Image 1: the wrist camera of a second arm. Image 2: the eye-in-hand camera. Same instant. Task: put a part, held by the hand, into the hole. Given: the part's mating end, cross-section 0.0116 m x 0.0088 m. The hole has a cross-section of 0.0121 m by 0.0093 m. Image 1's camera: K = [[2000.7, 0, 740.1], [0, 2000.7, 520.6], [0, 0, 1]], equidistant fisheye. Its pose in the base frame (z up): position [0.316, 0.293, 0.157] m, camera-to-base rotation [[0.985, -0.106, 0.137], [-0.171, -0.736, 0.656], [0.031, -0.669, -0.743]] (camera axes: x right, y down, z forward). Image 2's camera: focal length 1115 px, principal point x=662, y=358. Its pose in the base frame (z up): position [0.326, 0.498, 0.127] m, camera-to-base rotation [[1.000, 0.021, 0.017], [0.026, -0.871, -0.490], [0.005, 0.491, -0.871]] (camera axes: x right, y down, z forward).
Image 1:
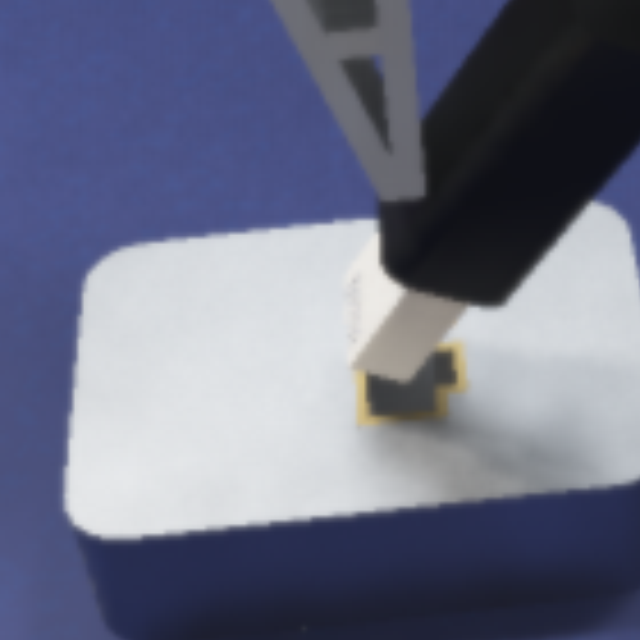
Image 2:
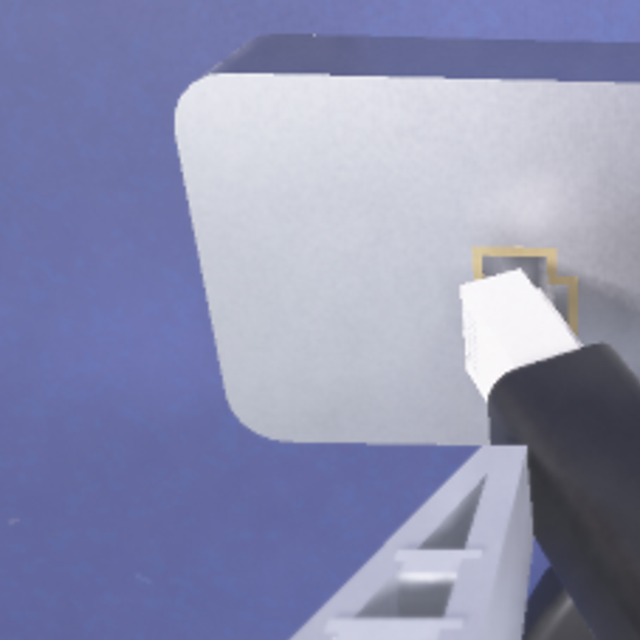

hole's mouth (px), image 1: x=399, y=372
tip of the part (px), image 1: x=375, y=329
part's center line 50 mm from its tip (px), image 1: x=626, y=4
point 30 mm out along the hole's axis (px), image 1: x=372, y=137
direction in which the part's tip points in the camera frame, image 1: [-0.54, 0.48, 0.69]
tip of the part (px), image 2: x=492, y=319
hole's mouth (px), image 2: x=516, y=305
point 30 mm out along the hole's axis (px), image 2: x=479, y=459
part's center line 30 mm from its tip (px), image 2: x=624, y=511
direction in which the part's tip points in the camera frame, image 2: [-0.49, -0.59, 0.64]
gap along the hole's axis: 5.3 mm
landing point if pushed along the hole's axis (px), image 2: x=498, y=297
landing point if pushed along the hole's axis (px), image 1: x=380, y=367
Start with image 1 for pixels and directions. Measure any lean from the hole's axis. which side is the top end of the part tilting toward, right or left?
right
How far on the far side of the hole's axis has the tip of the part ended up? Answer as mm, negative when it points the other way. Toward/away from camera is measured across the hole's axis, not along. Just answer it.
+1.1
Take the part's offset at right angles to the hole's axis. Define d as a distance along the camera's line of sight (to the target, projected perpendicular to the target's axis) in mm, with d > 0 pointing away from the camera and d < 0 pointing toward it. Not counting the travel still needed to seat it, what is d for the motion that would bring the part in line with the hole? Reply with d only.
-1.1
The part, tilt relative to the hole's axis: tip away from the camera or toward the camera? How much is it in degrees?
away, 13.9°
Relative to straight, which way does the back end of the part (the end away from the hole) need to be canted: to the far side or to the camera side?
Far side
